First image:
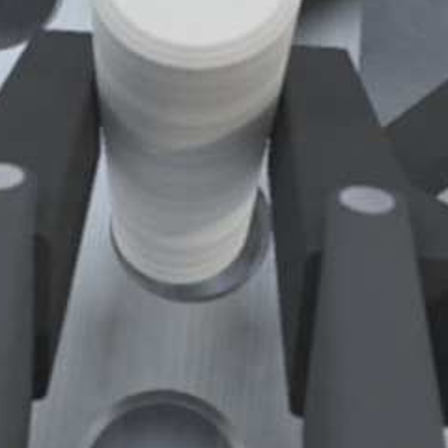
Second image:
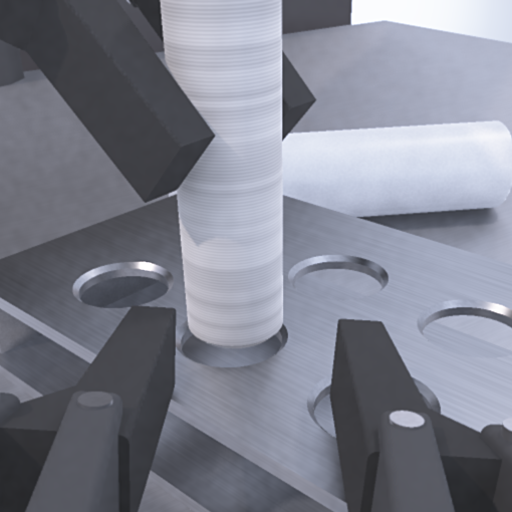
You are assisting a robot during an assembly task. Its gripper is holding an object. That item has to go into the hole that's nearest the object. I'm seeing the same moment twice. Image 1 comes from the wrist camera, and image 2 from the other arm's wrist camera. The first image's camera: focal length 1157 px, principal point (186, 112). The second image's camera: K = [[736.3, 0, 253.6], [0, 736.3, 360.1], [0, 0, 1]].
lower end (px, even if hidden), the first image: (179, 221)
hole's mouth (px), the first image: (191, 224)
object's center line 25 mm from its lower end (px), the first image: (183, 161)
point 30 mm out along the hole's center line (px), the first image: (197, 150)
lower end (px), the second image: (235, 327)
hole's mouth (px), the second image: (231, 335)
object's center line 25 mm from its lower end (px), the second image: (231, 223)
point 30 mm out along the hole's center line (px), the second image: (224, 209)
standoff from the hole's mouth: 1.3 mm
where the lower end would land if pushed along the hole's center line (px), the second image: (236, 332)
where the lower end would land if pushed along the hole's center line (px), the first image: (179, 223)
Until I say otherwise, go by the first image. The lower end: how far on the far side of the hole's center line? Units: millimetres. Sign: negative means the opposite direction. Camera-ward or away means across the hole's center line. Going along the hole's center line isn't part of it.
-0.1
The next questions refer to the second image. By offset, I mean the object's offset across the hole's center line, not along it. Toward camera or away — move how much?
1.4 mm toward the camera.
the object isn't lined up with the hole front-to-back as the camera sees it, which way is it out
back, away from the camera
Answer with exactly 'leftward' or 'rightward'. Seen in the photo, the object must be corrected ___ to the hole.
leftward
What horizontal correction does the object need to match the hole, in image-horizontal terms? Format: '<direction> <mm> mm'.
left 1.2 mm
